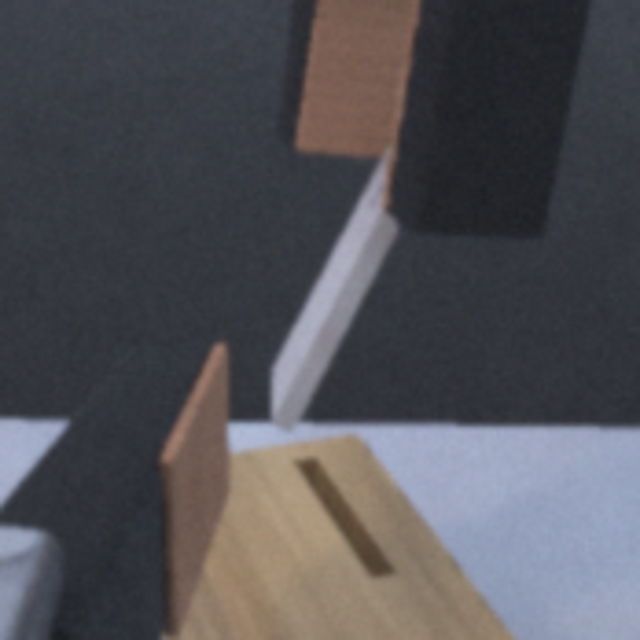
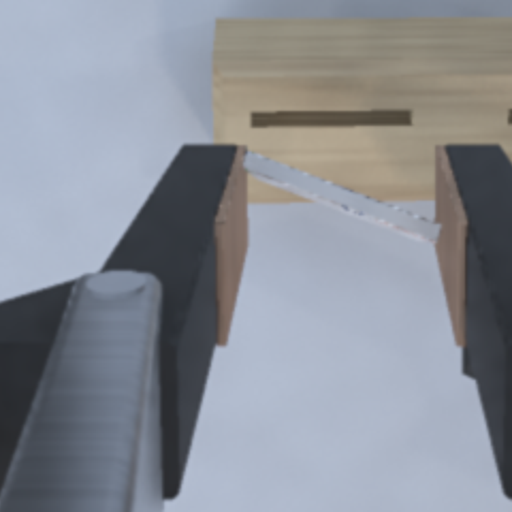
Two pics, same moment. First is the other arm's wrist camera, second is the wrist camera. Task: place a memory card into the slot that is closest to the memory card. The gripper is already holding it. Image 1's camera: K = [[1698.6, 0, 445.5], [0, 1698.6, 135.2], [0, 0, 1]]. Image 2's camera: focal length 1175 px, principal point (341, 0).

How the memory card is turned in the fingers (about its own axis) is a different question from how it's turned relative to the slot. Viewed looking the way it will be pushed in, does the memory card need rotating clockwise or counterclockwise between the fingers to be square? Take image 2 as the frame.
counterclockwise
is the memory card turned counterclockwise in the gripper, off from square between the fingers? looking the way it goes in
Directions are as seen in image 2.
no
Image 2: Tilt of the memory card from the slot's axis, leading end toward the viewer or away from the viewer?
away
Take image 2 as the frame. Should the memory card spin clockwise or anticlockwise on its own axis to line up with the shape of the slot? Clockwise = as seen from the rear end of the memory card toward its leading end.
anticlockwise
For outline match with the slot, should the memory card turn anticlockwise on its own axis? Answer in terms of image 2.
yes
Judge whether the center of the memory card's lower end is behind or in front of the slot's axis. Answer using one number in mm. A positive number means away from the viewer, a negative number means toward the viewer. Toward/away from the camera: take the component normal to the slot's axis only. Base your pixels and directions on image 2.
6.8
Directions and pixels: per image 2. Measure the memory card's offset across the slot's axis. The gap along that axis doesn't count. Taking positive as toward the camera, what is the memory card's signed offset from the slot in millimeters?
-6.8 mm
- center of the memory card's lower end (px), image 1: (281, 400)
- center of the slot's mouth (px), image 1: (341, 513)
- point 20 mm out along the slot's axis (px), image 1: (346, 333)
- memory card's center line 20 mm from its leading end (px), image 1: (375, 218)
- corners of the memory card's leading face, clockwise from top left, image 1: (272, 370), (289, 379), (291, 434), (270, 423)
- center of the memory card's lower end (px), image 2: (341, 203)
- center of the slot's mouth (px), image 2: (332, 118)
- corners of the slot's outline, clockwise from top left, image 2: (250, 111), (413, 109), (413, 125), (250, 127)
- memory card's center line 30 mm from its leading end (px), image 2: (341, 196)
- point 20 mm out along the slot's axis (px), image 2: (341, 179)
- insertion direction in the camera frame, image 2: [-0.07, -0.31, 0.95]
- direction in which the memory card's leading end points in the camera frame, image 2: [0.00, 0.20, 0.98]
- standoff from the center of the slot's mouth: 14.0 mm
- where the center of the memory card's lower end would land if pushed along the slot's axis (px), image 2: (334, 159)
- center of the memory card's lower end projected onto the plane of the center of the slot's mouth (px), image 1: (279, 527)
